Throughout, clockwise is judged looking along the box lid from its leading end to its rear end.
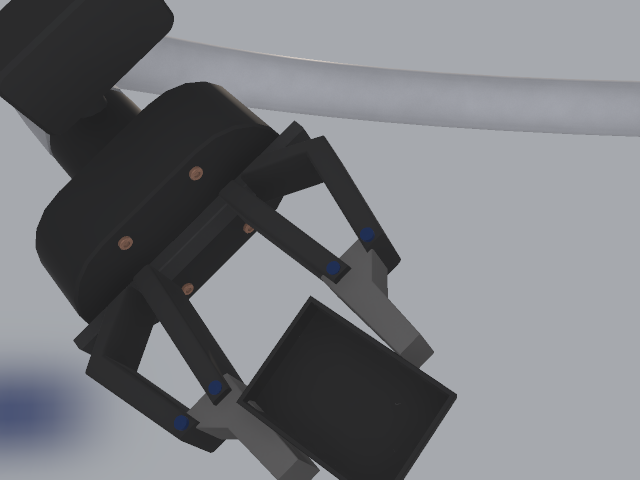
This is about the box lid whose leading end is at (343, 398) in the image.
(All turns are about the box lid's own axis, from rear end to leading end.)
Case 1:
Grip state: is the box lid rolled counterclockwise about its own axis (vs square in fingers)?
yes

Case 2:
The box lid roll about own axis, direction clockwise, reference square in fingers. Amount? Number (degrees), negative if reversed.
-10
